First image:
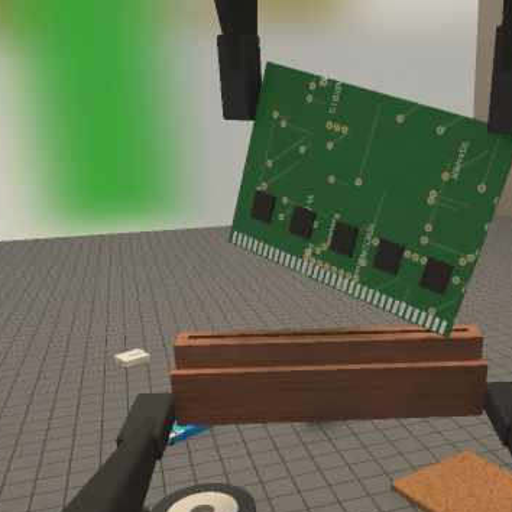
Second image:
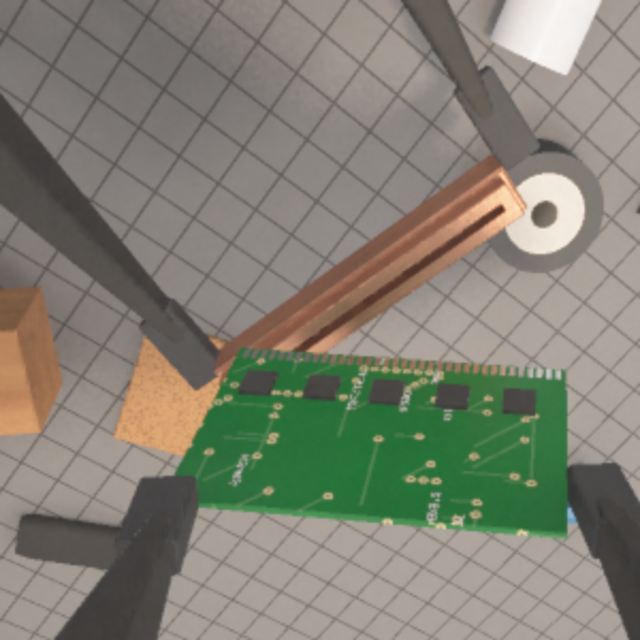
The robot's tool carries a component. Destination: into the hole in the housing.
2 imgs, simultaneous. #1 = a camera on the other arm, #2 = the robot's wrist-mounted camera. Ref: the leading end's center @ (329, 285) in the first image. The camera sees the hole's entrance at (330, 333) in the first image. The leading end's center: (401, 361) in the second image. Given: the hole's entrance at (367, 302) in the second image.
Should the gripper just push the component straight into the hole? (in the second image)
No. Swing the component's back end 12.9° right and 9.9° toward the camera, pivoting on its leading end. Twist it 34.8° counterclockwise, as seen from its back end. Move the component 6 mm left and 12 mm toward the camera. Then slide it straight in.
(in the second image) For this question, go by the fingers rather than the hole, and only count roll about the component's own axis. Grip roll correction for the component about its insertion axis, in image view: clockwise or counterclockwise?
clockwise
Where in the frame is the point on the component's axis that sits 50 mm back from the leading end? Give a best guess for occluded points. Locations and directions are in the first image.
(382, 98)
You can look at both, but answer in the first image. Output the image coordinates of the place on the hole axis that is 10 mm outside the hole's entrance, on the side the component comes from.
(329, 297)
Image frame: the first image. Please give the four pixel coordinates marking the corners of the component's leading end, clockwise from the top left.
(232, 243), (235, 243), (443, 334), (441, 335)
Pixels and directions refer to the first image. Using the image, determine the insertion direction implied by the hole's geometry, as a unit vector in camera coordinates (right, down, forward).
[0.00, 0.91, 0.42]
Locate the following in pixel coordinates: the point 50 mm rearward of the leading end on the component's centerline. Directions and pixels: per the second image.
(361, 514)
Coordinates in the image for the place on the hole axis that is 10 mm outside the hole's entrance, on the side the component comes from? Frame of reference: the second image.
(369, 317)
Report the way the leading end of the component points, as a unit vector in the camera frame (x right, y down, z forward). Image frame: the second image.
[0.12, -0.60, 0.79]
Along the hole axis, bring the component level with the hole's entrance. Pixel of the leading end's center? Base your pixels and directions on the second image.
(398, 346)
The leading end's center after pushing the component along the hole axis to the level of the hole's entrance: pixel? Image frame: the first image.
(330, 316)
